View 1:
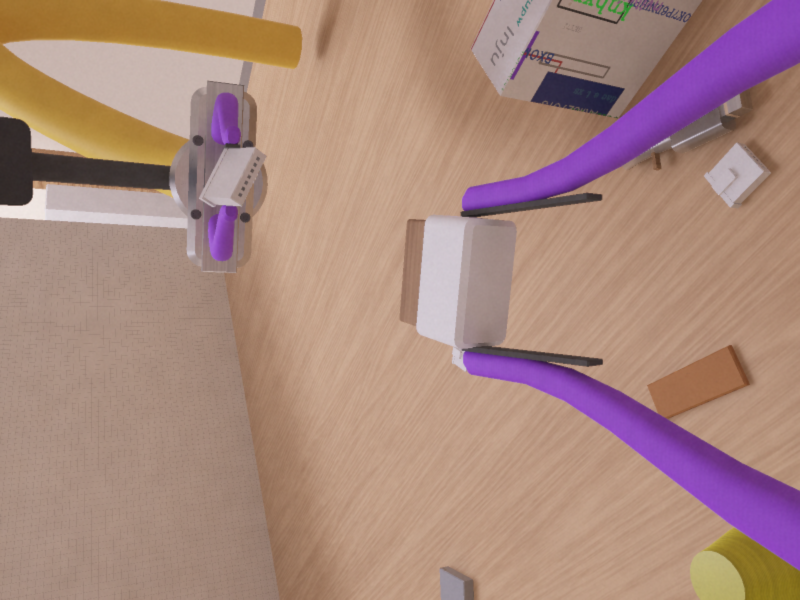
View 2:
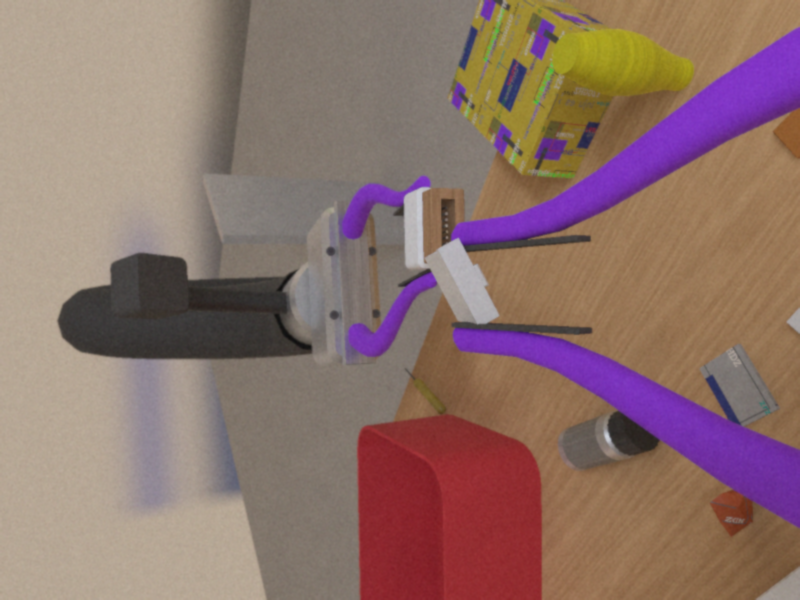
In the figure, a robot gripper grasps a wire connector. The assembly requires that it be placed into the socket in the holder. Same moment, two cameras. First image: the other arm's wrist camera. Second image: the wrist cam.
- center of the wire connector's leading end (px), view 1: (249,176)
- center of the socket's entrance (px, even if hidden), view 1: (422,270)
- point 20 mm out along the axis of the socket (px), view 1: (377,261)
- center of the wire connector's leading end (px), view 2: (449,285)
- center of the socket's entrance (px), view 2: (448,225)
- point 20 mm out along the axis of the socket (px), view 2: (474,218)
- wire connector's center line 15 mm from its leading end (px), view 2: (465,283)
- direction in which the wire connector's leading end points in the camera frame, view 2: [-0.15, 0.01, 0.99]
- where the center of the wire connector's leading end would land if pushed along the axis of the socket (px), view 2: (382,287)
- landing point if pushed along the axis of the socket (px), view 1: (344,178)
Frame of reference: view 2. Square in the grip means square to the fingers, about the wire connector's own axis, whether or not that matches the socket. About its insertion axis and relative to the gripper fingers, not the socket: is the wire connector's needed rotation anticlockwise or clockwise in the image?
clockwise
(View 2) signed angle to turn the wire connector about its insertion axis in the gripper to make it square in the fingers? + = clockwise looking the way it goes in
+27°
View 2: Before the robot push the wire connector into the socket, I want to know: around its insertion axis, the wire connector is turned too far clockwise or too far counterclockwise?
Too far counterclockwise
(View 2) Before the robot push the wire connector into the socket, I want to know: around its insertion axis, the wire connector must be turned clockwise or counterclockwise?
Clockwise
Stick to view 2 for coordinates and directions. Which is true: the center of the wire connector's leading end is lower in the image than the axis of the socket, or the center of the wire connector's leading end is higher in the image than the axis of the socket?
lower
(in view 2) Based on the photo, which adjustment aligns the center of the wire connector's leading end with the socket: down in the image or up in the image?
up
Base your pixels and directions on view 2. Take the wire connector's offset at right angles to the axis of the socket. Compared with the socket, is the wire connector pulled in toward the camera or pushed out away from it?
Pulled in
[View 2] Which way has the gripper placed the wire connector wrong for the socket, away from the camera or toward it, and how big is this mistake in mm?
Toward the camera, 26.1 mm.
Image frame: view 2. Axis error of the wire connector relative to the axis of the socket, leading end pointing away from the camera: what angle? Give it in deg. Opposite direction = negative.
9
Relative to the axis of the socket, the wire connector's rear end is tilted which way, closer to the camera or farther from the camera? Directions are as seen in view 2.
closer
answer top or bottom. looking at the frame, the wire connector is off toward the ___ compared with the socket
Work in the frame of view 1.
top
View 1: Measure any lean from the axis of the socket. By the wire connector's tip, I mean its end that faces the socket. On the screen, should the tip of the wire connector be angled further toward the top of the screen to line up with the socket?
No
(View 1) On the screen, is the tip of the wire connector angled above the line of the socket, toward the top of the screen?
Yes
